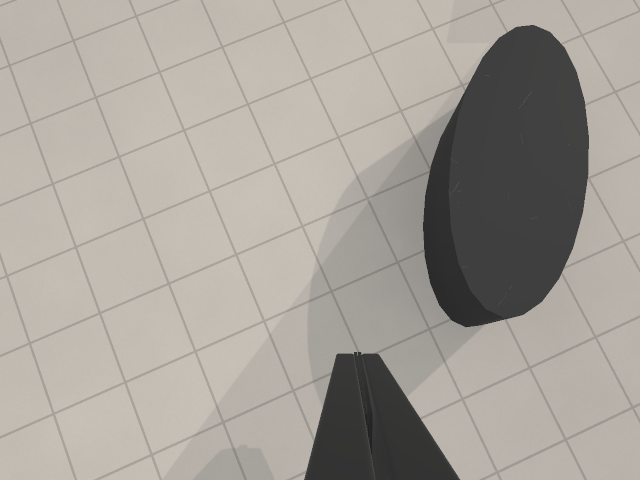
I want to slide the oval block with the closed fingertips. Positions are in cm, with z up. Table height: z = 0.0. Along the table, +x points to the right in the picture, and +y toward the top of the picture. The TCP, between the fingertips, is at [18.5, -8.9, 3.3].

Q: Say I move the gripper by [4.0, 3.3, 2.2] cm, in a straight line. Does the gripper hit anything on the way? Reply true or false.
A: false

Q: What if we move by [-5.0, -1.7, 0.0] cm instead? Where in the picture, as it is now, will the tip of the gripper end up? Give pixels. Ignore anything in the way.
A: [174, 446]

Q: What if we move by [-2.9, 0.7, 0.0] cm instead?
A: [252, 354]
